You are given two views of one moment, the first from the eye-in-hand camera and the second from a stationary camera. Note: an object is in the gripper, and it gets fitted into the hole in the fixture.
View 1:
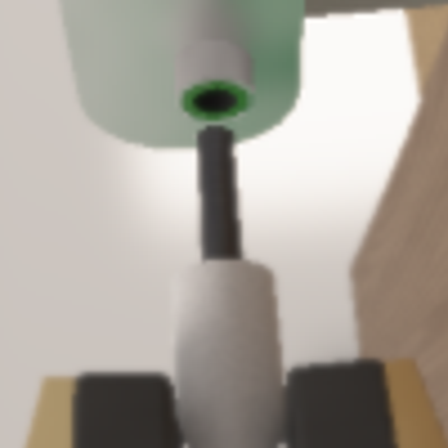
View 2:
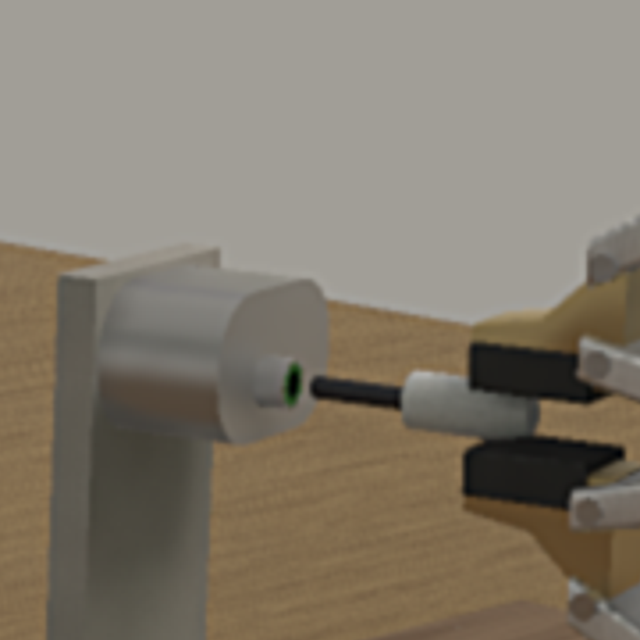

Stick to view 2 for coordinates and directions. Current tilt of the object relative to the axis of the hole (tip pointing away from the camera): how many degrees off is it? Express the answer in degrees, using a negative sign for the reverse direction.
0

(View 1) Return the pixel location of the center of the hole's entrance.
(215, 101)

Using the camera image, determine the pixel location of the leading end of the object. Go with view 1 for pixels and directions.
(215, 132)

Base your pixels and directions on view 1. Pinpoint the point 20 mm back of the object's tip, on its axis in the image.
(224, 298)

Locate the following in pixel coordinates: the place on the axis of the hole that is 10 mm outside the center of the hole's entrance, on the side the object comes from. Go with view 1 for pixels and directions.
(219, 178)

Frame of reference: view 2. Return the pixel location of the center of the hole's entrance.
(293, 384)

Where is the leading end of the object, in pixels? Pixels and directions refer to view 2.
(312, 386)

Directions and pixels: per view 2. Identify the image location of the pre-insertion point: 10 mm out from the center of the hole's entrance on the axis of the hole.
(348, 392)

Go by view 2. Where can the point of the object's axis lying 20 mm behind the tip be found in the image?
(424, 401)

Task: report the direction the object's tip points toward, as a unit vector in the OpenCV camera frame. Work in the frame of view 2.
[-0.88, -0.11, 0.47]

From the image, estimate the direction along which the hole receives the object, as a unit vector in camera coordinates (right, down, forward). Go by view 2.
[-0.88, -0.11, 0.47]

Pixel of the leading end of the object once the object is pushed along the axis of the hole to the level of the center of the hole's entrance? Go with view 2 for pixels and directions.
(291, 384)

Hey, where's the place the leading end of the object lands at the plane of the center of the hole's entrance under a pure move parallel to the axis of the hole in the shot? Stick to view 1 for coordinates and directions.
(213, 103)
